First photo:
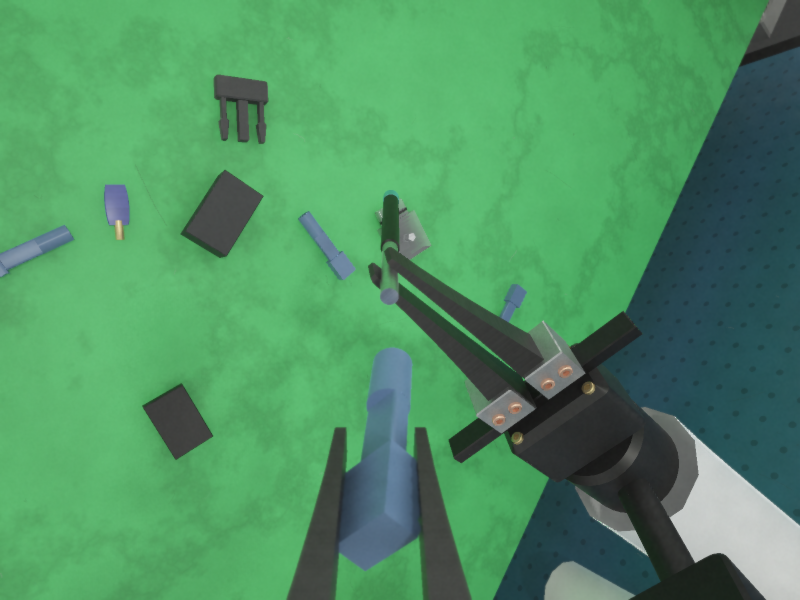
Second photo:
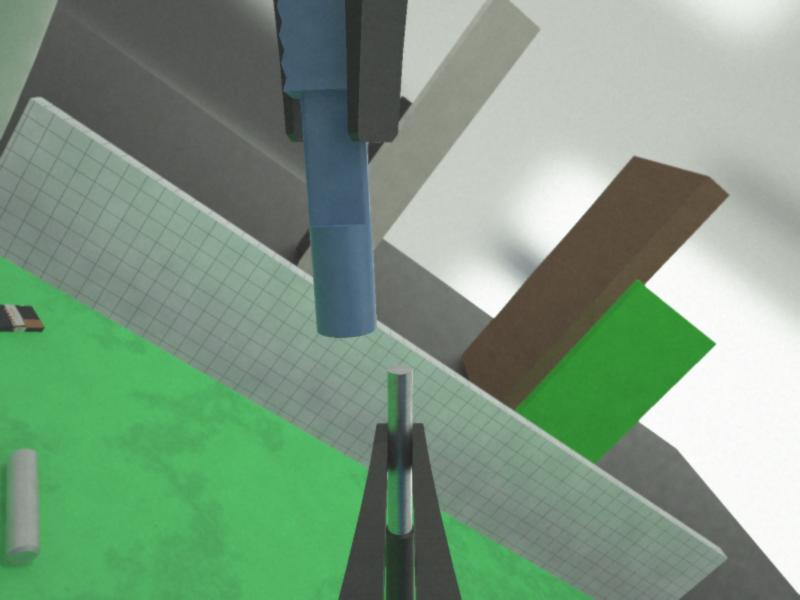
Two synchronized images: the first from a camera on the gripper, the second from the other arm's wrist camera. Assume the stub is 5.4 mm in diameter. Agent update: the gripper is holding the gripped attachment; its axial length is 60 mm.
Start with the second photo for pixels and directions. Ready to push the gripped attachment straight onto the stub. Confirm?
No. Tilt the gripped attachment's tail end 2° right and 2° toward the camera, pivoting on its leading end. Shift the gripped attachment 10.3 mm right and 11.0 mm away from the camera. Then slide it straight on.
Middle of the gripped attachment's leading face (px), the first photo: [392, 363]
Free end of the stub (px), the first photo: [389, 296]
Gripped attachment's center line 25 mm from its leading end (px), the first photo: [386, 420]
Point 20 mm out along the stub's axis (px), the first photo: [388, 331]
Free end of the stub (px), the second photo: [399, 369]
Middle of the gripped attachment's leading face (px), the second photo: [347, 330]
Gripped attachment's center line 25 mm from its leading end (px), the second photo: [338, 192]
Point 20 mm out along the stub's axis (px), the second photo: [399, 276]
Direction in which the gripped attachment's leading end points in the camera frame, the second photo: [0.04, 0.98, 0.21]
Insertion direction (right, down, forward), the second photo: [0.00, 0.97, 0.25]
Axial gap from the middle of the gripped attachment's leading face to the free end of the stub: 12.3 mm
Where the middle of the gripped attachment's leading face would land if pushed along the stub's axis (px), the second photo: [348, 391]
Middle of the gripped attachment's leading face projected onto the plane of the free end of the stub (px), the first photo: [392, 341]
